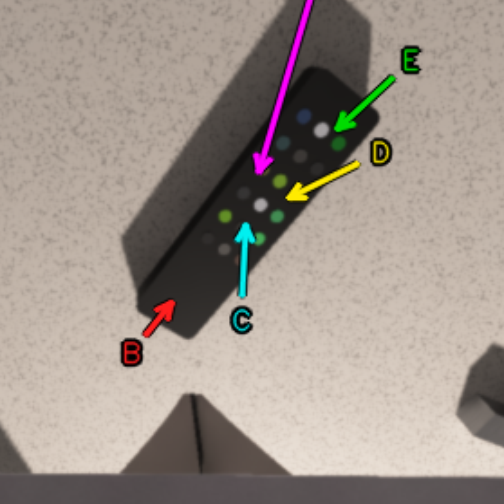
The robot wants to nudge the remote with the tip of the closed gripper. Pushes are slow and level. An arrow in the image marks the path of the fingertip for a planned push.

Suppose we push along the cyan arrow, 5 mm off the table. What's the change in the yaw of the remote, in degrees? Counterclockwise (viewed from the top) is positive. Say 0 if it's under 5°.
-13
